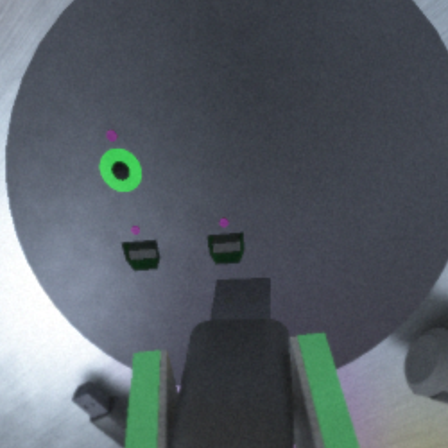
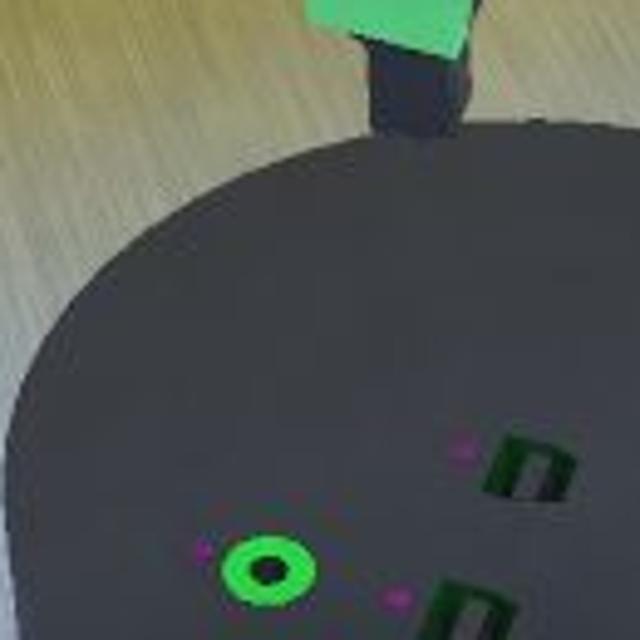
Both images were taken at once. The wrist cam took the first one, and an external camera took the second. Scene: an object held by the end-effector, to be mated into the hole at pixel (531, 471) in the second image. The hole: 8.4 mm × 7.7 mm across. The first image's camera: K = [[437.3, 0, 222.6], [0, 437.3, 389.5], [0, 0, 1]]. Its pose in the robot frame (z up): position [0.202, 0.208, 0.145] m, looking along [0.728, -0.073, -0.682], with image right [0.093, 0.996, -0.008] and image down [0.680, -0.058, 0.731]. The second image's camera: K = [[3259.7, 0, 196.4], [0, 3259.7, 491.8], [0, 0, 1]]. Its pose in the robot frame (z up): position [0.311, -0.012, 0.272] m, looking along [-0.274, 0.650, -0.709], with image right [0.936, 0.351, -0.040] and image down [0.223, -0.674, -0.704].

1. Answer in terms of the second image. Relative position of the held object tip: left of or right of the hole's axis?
left
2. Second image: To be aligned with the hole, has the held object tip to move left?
no
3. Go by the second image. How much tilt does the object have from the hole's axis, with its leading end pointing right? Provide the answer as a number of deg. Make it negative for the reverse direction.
+2
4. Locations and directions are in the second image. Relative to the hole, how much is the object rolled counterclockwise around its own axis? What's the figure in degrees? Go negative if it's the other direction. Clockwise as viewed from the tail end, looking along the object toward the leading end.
0
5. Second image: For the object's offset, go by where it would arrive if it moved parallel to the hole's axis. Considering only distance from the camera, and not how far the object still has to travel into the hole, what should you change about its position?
Move it closer to the camera
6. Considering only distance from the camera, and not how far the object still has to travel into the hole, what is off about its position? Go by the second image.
It is too far from the camera
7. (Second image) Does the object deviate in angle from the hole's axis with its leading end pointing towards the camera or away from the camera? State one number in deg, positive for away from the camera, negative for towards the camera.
+3
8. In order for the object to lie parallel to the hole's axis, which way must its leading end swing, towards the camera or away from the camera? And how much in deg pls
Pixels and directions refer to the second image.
towards, 3°
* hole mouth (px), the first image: [226, 249]
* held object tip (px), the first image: [244, 298]
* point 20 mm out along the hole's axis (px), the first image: [226, 299]
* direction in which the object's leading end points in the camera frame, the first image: [0.08, -0.72, 0.69]
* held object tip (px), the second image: [423, 111]
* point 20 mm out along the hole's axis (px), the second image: [538, 316]
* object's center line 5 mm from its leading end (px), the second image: [421, 68]
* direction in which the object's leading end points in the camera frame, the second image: [0.08, 0.66, 0.74]
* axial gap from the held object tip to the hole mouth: 37.8 mm
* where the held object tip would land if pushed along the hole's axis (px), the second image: [419, 416]
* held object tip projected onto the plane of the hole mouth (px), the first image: [240, 194]
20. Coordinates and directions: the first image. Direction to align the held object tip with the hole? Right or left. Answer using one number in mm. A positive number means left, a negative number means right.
+3.2
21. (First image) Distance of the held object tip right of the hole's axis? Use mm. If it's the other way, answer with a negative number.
+3.2
